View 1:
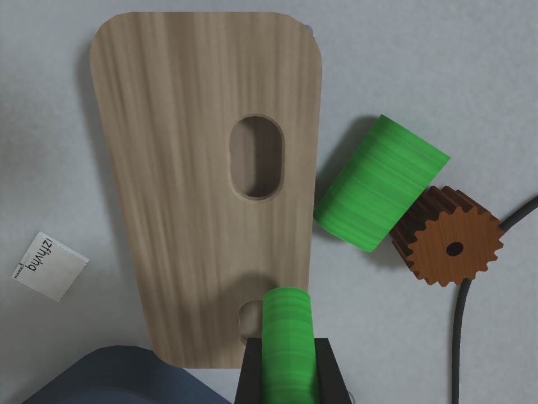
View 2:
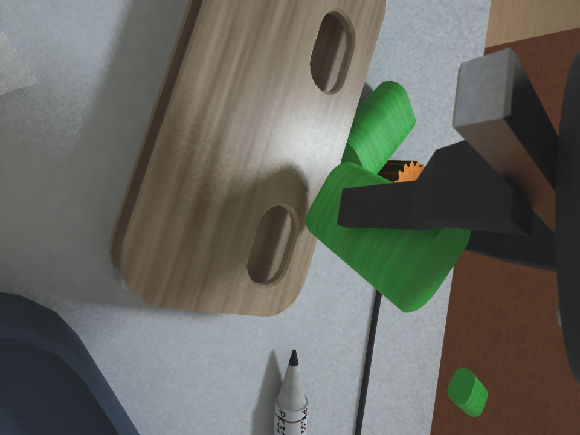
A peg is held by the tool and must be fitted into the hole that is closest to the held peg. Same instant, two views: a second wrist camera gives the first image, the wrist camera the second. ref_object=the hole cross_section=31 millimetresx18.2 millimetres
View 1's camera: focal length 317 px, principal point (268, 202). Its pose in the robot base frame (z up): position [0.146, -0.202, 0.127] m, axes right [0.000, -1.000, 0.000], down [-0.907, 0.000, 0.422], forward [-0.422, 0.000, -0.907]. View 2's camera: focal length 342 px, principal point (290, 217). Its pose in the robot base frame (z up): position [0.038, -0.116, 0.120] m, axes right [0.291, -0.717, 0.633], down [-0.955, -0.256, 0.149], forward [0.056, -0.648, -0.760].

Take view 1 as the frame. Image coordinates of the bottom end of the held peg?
(286, 308)

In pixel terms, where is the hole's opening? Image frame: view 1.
(258, 327)

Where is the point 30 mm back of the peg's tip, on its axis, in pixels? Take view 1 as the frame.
(288, 395)

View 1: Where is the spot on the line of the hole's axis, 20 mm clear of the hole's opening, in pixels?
(257, 367)

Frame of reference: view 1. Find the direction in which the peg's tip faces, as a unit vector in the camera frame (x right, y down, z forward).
[0.01, -0.68, 0.73]

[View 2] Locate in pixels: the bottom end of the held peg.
(334, 200)

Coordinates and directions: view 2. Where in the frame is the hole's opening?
(274, 246)

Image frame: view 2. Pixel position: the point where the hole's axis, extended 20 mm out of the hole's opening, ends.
(310, 258)

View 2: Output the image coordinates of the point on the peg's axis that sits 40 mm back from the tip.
(417, 255)

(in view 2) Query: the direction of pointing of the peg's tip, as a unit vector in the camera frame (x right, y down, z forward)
[-0.50, -0.44, 0.75]

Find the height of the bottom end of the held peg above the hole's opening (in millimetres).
12.0 mm

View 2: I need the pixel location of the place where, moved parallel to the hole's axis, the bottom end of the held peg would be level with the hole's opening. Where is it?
(312, 196)

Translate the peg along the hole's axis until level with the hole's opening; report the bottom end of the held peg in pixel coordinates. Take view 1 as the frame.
(284, 287)

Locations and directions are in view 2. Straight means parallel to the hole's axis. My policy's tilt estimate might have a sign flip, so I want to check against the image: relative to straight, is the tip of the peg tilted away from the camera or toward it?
The tip is tilted away from the camera.

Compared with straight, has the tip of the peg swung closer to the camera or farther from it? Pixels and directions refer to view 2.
farther

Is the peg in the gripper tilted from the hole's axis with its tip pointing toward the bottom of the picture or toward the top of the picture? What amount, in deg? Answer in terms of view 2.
Up, 18 degrees

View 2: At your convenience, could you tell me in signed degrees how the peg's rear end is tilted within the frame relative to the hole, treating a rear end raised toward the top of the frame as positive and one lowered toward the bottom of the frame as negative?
-18°

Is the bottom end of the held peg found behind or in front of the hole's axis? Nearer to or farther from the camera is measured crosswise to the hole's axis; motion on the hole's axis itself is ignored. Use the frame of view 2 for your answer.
Behind

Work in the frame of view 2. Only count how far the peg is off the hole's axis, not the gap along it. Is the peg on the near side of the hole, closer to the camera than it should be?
No
